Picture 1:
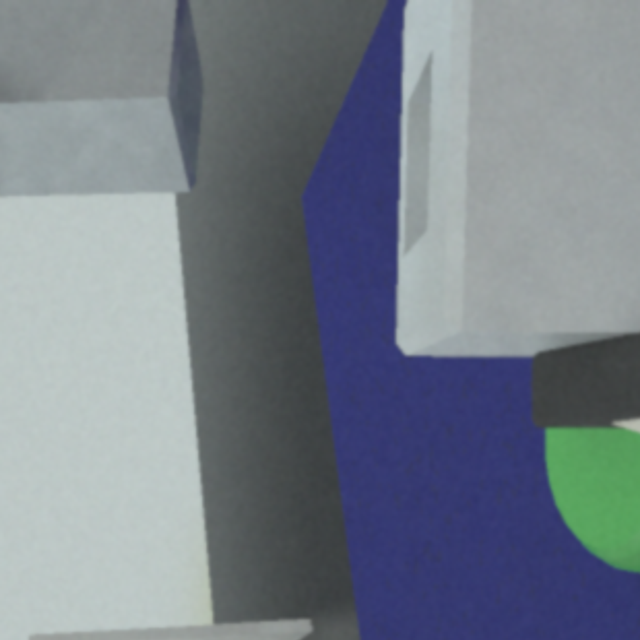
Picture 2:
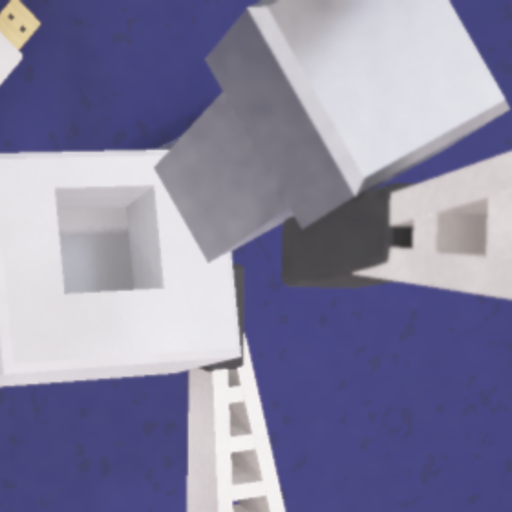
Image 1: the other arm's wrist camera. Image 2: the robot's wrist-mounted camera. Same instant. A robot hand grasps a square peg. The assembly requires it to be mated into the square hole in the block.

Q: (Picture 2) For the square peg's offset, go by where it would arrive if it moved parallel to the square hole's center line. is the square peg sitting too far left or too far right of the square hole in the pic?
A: too far right

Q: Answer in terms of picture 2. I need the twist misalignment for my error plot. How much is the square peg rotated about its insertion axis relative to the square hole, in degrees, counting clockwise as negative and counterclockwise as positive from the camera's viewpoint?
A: 24°

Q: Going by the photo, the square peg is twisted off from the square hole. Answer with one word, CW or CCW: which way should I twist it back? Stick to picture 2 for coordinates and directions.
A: CW

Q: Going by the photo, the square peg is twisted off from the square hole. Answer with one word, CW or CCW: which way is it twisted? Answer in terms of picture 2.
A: CCW

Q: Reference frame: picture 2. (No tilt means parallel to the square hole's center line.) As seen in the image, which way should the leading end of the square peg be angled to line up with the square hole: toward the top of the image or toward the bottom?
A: top

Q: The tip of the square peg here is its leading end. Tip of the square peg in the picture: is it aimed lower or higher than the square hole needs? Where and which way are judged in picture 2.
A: lower

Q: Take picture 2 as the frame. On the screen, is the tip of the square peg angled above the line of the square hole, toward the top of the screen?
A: No

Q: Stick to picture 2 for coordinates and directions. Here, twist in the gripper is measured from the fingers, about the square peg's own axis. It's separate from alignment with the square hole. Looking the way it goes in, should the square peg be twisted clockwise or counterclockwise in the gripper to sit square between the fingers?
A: It should be twisted clockwise in the gripper.

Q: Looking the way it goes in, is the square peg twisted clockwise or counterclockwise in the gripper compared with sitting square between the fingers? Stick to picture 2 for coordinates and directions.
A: It's twisted counterclockwise in the gripper.
